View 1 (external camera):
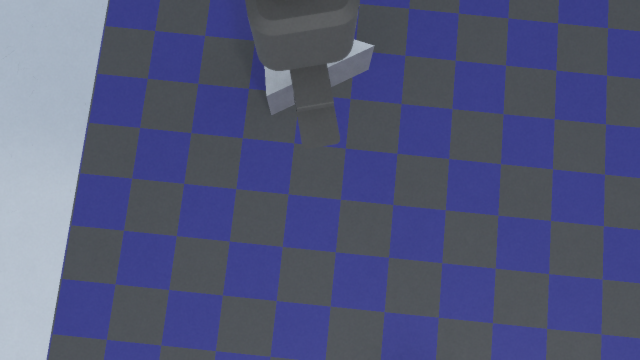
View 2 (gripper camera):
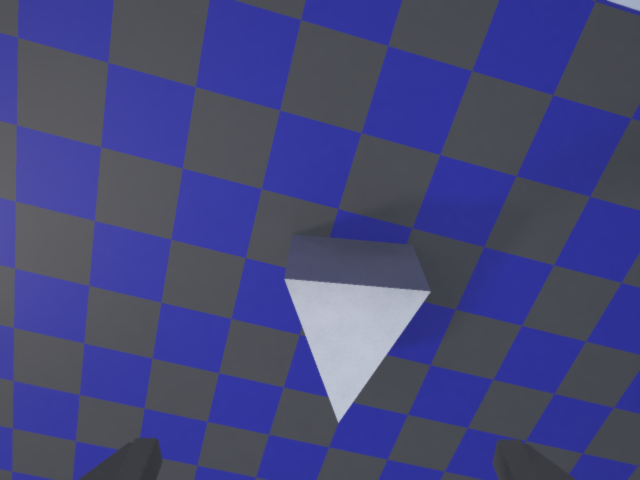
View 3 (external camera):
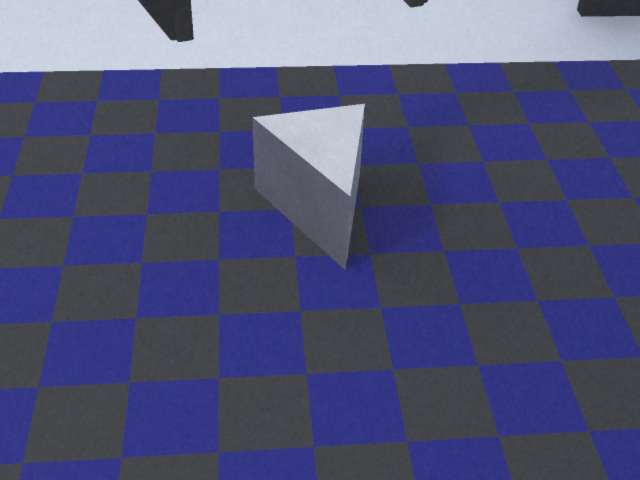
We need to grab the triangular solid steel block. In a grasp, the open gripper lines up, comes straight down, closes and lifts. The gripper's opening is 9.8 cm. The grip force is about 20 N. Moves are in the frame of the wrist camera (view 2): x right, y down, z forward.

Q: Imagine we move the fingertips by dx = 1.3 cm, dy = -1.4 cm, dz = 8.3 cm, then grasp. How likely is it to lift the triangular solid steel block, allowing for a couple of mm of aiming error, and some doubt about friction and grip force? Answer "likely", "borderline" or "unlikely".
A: borderline

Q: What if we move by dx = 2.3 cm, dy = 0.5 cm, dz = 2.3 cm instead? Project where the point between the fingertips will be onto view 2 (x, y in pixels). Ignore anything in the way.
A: (393, 435)

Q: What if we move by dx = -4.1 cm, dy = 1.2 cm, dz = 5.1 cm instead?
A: (223, 425)

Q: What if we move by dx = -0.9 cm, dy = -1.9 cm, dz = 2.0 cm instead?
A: (299, 369)

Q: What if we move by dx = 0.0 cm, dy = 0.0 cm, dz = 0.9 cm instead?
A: (326, 438)

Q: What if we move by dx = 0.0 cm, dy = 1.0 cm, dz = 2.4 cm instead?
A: (325, 450)

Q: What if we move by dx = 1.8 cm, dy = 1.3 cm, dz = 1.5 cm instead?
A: (380, 471)
